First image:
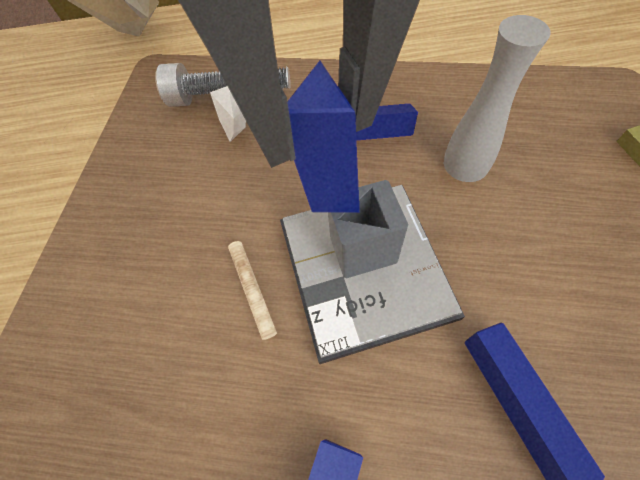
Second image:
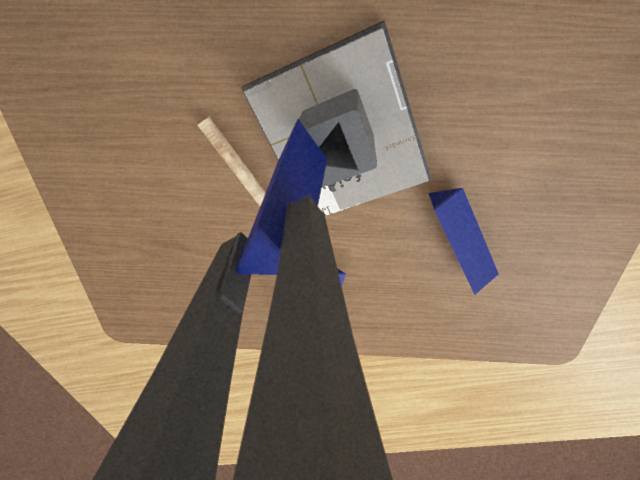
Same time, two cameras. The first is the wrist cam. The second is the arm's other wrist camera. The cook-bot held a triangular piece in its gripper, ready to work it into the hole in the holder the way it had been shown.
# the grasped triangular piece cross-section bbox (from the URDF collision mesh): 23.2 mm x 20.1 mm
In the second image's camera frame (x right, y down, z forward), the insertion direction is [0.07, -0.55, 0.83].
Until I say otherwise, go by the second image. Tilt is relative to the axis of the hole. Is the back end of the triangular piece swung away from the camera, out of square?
Yes

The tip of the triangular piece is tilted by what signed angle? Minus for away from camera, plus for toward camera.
+7.9°

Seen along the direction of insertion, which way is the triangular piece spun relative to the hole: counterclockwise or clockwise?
It's spun counterclockwise.

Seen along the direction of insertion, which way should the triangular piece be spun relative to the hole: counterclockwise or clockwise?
It should be spun clockwise.

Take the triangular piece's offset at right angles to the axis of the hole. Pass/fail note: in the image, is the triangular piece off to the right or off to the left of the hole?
Off to the left

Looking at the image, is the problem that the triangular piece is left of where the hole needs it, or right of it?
It's left of it.
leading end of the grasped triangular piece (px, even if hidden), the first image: [336, 200]
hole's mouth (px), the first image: [366, 211]
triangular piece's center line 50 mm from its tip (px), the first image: [325, 141]
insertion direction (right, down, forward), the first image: [0.05, 0.46, 0.89]
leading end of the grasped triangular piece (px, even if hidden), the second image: [301, 145]
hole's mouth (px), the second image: [334, 152]
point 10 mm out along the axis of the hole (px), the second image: [333, 160]
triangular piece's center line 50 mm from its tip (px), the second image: [280, 211]
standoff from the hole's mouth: 2.2 mm
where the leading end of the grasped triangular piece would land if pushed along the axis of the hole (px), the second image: [302, 143]
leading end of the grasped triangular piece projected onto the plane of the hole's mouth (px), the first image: [336, 202]
